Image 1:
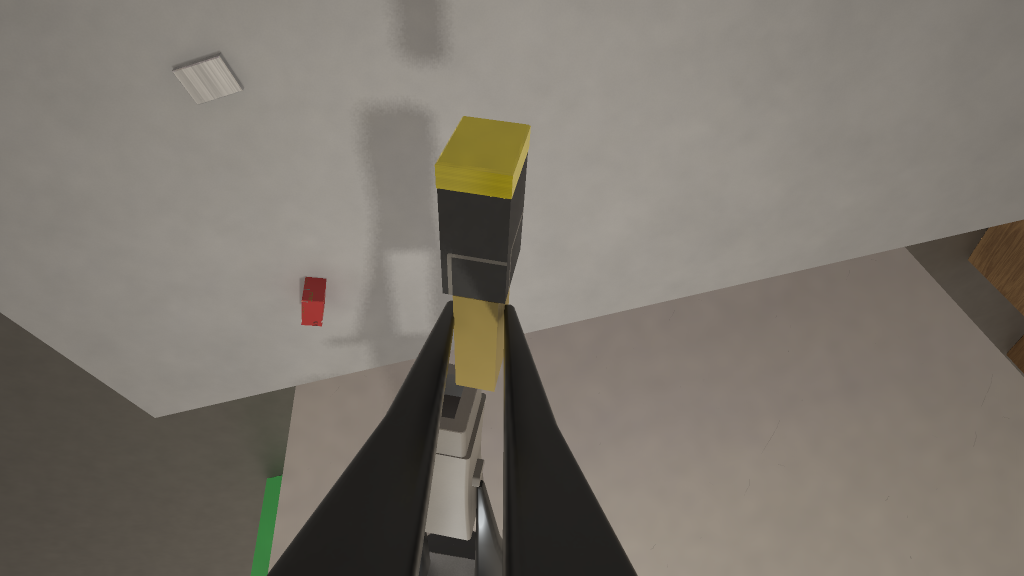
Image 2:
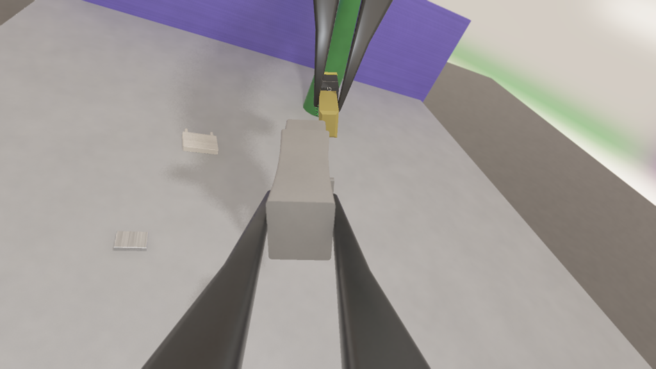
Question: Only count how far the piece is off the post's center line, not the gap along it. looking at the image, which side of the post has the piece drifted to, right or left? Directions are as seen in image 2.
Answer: left
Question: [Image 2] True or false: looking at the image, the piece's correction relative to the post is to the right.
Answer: True
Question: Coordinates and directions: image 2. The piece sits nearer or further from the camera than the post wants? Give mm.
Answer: Further, 1.9 mm.
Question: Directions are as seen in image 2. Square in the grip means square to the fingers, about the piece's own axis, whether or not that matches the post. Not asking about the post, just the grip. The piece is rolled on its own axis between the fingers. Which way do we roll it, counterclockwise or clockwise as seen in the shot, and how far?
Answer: Clockwise, 2°
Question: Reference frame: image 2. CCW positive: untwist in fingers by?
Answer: -2°
